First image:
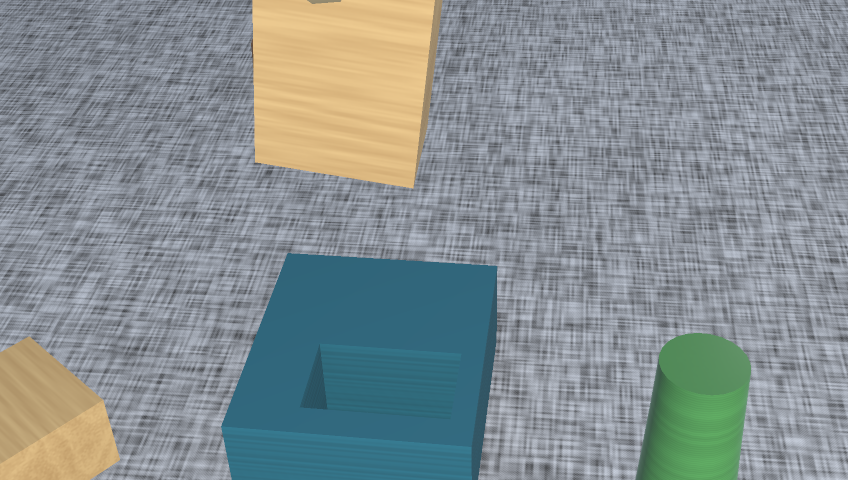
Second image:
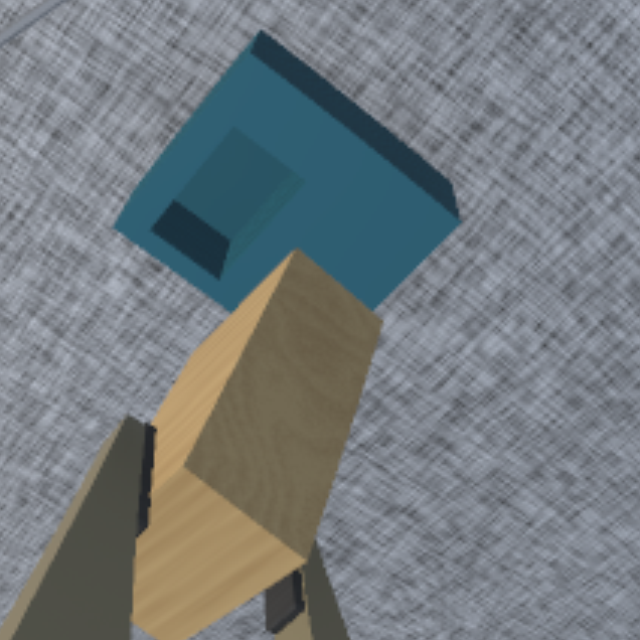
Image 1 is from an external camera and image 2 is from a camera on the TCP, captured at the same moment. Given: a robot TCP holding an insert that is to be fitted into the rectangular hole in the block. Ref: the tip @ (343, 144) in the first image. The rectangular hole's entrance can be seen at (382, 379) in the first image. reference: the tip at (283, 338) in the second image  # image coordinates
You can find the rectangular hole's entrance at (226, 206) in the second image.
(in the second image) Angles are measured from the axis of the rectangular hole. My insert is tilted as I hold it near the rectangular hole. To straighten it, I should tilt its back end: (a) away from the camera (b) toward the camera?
b
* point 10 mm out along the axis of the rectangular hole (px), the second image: (221, 220)
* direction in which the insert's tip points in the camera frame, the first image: [-0.09, 0.71, 0.70]
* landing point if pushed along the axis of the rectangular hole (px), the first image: (360, 331)
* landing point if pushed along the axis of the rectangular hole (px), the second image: (300, 221)

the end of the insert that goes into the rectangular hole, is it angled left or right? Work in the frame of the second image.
right

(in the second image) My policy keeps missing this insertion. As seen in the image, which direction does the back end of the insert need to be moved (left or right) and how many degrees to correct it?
Right, 9 degrees
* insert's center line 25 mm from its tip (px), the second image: (253, 403)

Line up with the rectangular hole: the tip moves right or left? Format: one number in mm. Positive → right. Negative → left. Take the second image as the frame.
-22

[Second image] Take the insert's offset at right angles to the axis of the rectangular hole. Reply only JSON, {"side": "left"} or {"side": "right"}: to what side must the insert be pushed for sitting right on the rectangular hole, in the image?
{"side": "left"}
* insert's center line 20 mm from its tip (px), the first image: (346, 82)

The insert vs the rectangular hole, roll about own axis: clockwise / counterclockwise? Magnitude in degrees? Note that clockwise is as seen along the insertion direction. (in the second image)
0°
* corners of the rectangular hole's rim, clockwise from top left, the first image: (319, 343), (461, 353), (450, 419), (299, 407)
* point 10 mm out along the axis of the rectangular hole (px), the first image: (380, 353)
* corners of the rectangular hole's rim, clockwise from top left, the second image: (233, 126), (306, 181), (219, 280), (149, 229)

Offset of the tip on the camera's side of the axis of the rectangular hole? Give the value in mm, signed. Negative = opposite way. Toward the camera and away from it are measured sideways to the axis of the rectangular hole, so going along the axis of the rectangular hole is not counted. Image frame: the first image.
-21

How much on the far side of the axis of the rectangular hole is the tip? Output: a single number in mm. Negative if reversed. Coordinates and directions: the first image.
21
